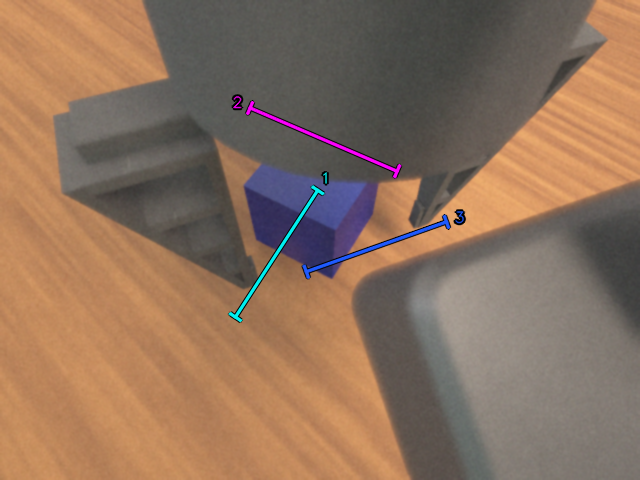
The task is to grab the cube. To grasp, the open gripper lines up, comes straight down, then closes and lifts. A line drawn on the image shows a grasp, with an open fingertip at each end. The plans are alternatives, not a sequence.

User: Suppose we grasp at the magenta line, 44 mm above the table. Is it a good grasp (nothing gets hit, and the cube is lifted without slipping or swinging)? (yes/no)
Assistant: no

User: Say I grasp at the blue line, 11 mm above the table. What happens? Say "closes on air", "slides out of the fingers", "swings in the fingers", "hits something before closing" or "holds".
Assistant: slides out of the fingers

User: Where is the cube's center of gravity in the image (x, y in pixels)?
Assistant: (315, 201)
